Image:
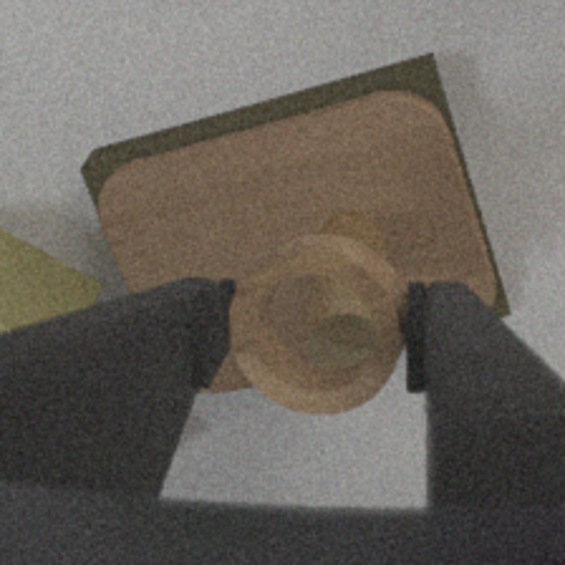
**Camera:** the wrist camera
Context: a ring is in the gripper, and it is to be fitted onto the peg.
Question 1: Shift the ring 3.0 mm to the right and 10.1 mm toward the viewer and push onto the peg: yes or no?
No. That move goes the wrong way. Tilt the ring's tail end 10.8 degrees to the right and 14.3 degrees away from the viewer, pivoting on its leading end. Move the ring 3.0 mm to the right and 10.1 mm away from the viewer. Then slide it straight on.

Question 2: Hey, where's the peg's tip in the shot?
(347, 347)

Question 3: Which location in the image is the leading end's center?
(328, 313)

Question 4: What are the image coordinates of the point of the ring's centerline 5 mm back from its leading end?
(320, 324)

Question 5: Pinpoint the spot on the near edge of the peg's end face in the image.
(349, 313)

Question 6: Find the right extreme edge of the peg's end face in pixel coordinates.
(387, 349)

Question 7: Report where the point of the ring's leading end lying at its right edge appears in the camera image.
(410, 322)

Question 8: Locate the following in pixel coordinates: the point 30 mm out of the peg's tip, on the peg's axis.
(343, 475)

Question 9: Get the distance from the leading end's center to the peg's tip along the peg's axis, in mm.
6.9 mm

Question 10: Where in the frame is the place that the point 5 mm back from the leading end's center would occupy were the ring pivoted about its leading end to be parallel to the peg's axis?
(327, 332)

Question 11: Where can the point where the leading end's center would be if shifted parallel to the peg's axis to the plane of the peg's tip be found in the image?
(330, 289)
